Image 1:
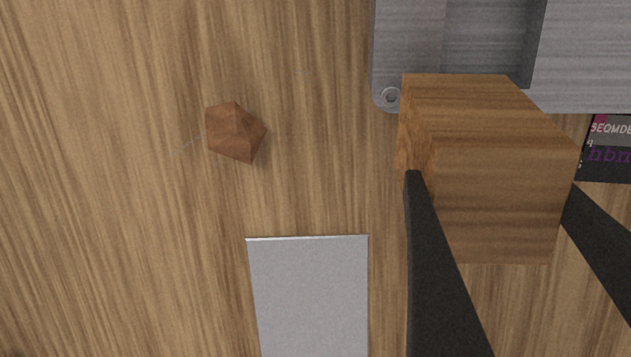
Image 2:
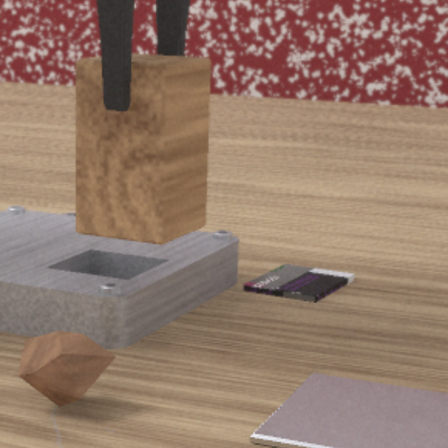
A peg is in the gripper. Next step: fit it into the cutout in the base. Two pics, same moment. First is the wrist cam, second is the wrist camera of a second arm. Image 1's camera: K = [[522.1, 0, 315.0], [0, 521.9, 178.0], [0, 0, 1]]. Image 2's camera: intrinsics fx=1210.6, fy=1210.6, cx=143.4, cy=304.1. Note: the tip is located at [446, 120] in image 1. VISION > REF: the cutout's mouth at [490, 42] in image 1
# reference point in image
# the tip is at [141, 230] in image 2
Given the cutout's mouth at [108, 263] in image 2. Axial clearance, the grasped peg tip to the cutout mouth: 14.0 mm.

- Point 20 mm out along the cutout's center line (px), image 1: [514, 63]
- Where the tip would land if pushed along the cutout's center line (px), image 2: [141, 281]
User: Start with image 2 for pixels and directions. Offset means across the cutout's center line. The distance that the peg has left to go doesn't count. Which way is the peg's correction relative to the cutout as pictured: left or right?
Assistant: Left
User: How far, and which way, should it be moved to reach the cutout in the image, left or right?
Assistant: 9.0 mm left
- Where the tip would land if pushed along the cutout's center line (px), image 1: [436, 102]
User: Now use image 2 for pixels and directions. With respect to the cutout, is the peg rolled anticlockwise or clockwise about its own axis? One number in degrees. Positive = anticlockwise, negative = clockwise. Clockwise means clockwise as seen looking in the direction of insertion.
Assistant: -0.9
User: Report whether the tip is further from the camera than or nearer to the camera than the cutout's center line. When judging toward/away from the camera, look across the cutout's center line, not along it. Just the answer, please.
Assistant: Nearer
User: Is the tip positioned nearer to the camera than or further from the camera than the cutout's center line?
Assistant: Nearer
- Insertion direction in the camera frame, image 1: [0.01, -0.48, 0.88]
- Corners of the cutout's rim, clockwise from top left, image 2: [45, 267], [90, 249], [169, 260], [128, 279]
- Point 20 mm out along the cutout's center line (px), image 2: [109, 194]
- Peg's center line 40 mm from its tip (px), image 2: [144, 78]
